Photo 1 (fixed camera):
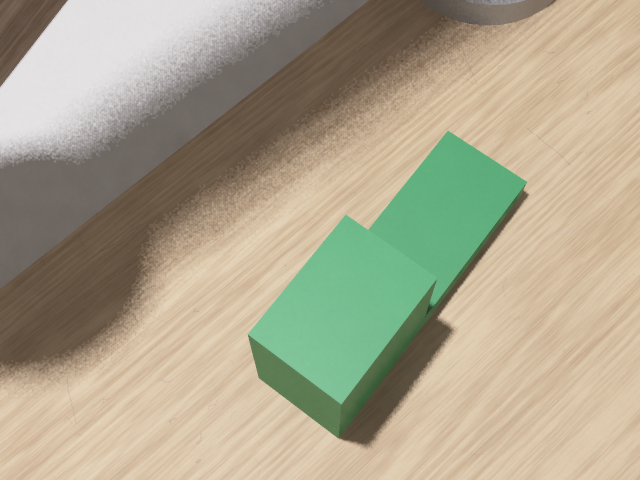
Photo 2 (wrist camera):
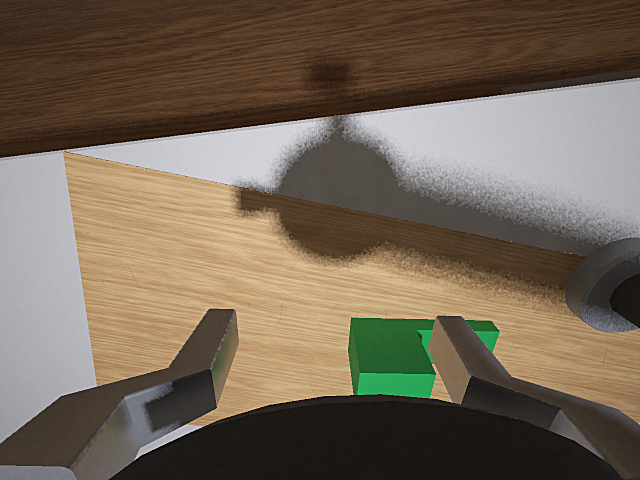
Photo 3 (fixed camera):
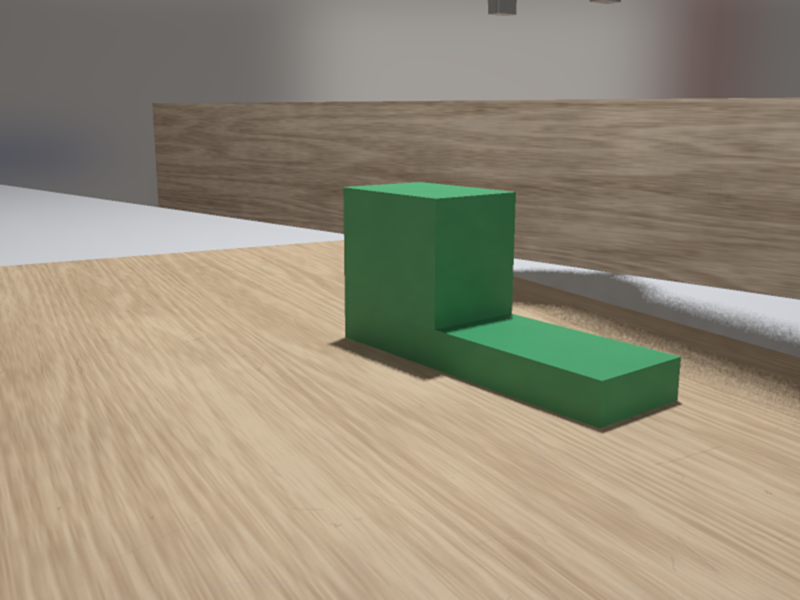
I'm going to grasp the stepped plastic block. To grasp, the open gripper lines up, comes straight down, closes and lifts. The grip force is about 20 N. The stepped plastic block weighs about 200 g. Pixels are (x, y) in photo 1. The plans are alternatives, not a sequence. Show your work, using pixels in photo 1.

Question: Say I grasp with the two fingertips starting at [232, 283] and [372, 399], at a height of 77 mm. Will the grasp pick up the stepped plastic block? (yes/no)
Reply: Way in: clear.
Between the pads: nothing. They close 11 mm short of it.
Answer: no

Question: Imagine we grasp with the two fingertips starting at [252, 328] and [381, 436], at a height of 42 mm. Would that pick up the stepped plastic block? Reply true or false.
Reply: Way in: clear.
The fingers overlap it by 24 mm from their tips.
Width at the pads: 43 mm
Once gripped, the pads press on it head-on.
Weight: about 200 g
Center of mass: [366, 304], 43 mm horizontally from the middle of where it's gripped
The pads can hold that.
Answer: true
